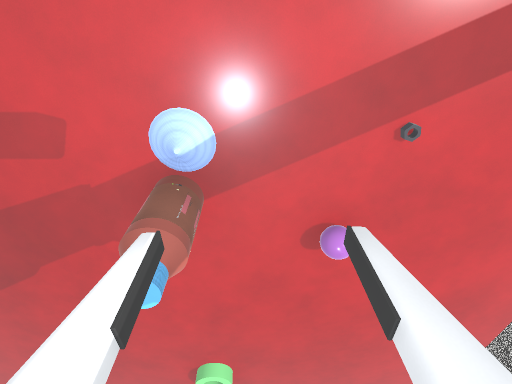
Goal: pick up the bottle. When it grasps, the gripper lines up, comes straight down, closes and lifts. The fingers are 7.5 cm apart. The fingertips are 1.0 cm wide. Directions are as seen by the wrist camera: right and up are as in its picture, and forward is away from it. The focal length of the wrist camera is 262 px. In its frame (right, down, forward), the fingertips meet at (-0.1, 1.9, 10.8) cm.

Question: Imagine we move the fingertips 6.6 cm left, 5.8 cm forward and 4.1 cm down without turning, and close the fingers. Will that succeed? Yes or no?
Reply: Yes

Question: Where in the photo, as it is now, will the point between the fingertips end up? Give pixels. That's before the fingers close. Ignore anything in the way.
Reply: (150, 286)

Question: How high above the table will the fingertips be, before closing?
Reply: 9.5 cm

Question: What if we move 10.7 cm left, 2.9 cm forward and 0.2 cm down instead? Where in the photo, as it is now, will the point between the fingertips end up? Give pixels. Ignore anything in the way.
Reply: (49, 230)

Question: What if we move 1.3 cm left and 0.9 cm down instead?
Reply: (222, 257)

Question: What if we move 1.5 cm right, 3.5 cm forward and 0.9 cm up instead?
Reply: (281, 209)

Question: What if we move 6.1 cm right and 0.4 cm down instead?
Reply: (401, 247)

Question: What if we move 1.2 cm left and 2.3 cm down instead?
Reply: (226, 292)

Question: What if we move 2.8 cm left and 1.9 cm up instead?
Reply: (186, 190)

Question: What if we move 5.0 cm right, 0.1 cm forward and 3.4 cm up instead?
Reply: (373, 153)

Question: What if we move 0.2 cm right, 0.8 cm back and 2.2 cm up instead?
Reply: (258, 183)
